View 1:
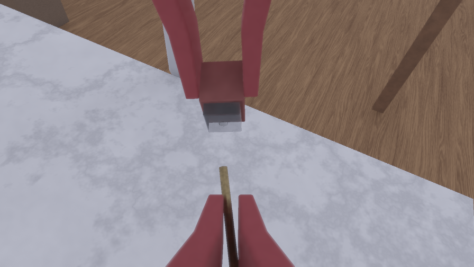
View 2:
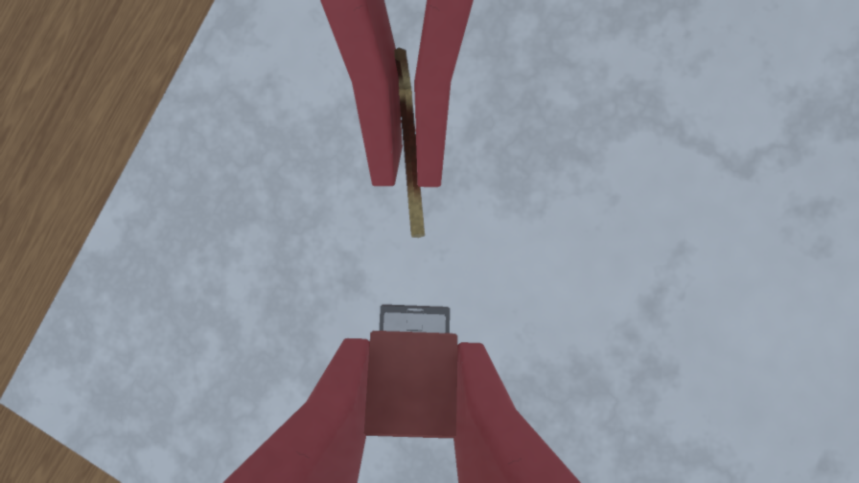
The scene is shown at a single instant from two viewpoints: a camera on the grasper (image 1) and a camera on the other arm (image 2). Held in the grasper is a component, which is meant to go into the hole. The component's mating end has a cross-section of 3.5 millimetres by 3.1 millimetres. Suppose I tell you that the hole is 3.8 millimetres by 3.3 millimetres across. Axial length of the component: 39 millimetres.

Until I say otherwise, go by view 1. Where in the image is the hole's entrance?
(223, 124)

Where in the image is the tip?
(223, 167)

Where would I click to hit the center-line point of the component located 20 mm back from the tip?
(229, 223)

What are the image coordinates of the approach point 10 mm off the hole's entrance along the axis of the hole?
(222, 148)

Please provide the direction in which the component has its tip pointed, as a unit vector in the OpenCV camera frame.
[-0.13, -0.89, 0.44]

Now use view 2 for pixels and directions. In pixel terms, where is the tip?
(418, 236)

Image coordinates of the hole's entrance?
(415, 309)

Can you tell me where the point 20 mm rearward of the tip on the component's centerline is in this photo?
(410, 153)

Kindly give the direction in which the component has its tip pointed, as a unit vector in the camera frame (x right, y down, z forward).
[0.09, 0.96, -0.26]

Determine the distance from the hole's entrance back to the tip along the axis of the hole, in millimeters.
16.6

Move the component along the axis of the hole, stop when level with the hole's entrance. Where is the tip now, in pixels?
(415, 311)

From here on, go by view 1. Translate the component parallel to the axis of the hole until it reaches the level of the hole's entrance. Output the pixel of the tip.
(223, 127)

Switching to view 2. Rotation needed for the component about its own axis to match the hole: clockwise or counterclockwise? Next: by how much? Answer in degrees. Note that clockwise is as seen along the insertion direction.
Can't tell exactly from this view: probably between 18 deg clockwise and 12 deg counterclockwise. I'd look again from closer, or from another side.

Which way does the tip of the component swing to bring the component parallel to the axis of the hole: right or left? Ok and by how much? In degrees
7 deg left

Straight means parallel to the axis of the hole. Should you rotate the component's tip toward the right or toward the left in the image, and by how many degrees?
Toward the left, 7°

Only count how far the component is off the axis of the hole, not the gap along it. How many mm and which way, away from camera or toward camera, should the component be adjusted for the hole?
2.5 mm toward the camera.

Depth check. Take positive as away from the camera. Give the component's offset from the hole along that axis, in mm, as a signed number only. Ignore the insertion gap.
+2.5

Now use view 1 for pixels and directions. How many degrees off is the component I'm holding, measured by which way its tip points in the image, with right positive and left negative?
-7°
